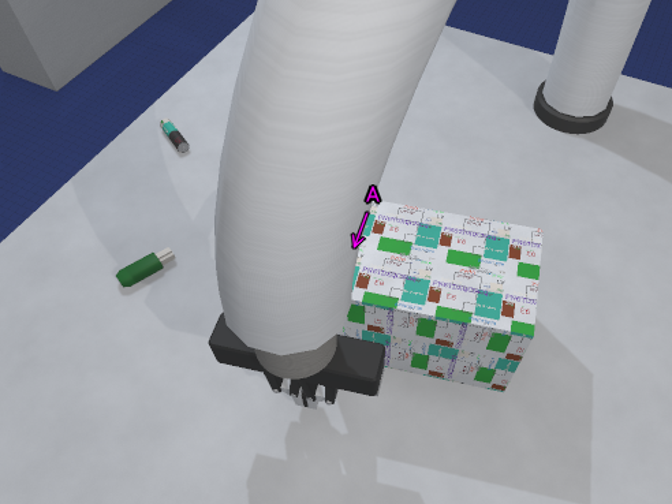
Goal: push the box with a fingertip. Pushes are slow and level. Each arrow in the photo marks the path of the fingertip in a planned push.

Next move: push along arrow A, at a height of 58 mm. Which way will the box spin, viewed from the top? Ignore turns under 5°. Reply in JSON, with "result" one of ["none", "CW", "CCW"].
{"result": "CCW"}
